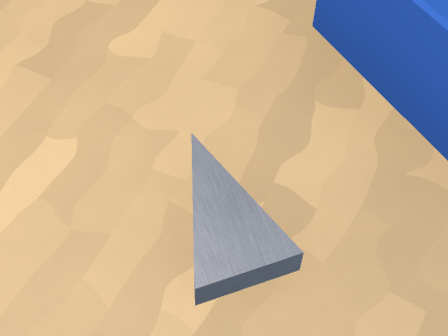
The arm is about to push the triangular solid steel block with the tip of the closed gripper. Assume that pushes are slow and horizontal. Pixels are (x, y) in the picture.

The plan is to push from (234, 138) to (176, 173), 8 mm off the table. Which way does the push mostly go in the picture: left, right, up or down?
left

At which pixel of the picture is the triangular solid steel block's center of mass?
(228, 229)

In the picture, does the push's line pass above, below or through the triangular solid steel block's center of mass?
Above it

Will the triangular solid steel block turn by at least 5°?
Yes
